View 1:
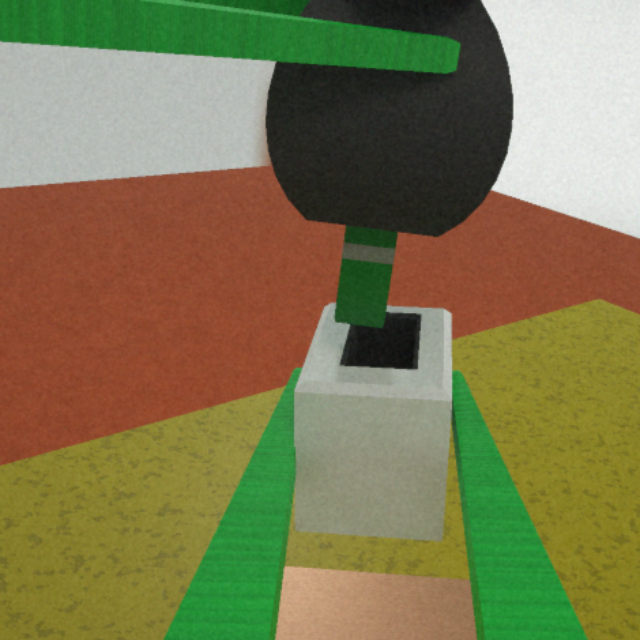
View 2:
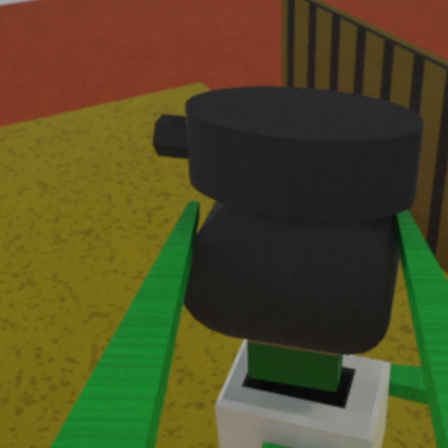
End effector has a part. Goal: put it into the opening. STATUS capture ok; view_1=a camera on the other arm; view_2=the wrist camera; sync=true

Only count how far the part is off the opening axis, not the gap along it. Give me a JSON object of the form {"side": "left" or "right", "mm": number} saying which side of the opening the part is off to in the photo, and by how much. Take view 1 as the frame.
{"side": "left", "mm": 5.2}
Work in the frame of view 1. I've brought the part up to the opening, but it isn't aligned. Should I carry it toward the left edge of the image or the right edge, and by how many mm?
The right edge, 5.2 mm
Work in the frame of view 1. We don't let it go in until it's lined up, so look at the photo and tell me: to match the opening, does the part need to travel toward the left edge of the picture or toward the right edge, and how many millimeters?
Toward the right edge, 5.2 mm
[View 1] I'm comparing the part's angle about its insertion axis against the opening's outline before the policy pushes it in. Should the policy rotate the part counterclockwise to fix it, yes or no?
No.
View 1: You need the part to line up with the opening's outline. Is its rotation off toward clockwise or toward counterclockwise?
It's off toward counterclockwise.
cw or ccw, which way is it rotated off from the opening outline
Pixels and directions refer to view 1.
ccw
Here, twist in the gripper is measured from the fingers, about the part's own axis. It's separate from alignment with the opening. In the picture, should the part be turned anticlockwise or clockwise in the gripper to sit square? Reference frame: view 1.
anticlockwise
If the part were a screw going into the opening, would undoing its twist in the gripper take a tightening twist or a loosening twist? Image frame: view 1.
It would take a loosening twist of 11 degrees.
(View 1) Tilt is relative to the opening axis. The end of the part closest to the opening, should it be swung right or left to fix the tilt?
It should be swung right.
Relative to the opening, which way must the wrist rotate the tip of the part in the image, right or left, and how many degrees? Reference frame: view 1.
Right, 6 degrees
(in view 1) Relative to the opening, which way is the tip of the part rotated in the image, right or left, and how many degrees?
Left, 6 degrees
